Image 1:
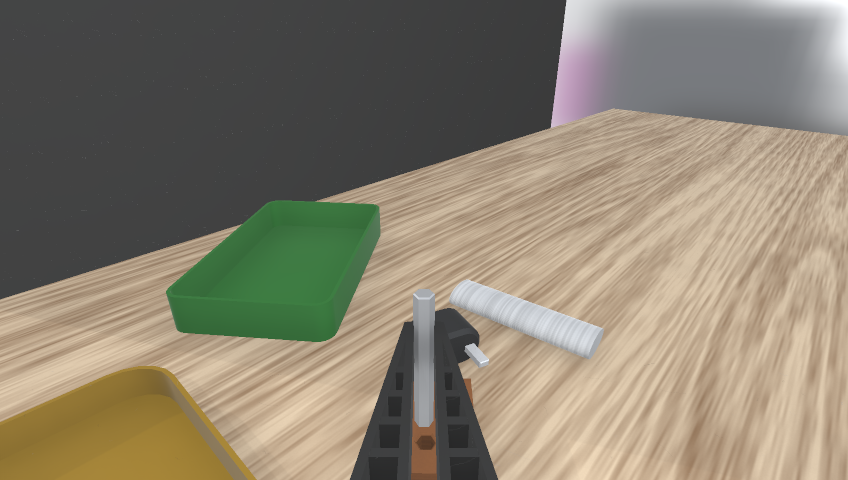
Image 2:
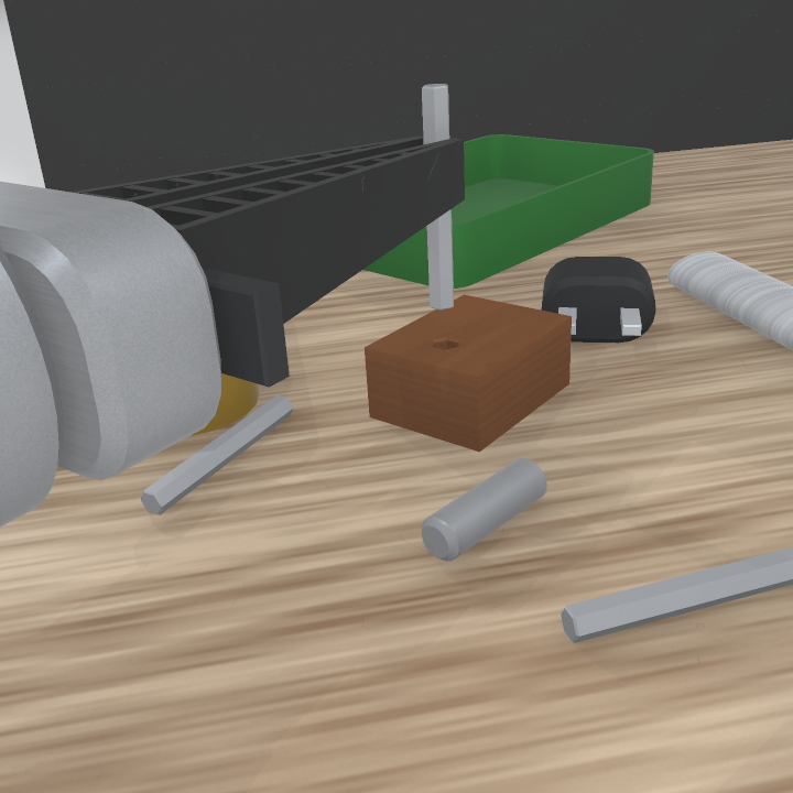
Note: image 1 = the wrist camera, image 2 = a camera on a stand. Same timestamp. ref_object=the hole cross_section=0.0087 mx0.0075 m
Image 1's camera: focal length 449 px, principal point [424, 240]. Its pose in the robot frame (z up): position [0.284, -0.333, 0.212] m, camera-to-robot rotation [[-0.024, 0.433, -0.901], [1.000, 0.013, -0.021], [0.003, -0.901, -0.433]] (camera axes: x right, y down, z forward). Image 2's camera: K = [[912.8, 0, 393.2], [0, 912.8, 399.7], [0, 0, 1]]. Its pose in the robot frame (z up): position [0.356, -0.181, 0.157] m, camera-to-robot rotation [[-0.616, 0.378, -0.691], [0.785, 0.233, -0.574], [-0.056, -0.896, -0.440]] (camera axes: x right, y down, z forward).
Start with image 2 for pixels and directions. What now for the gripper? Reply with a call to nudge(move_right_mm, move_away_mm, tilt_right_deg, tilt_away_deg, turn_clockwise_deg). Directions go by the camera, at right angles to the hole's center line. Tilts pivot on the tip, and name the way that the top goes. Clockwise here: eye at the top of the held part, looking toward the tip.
nudge(0.7, -0.6, 0, 0, 1)
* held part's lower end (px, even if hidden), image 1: [423, 421]
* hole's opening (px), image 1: [425, 441]
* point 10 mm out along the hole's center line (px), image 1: [426, 424]
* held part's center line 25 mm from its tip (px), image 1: [423, 376]
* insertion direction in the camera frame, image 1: [0.00, 0.90, 0.43]
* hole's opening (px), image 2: [445, 343]
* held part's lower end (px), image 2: [442, 306]
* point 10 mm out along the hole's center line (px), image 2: [444, 313]
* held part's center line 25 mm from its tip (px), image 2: [439, 225]
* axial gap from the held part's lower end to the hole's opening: 0.012 m
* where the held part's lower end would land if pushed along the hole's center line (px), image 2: [443, 342]
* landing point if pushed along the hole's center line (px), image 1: [423, 441]
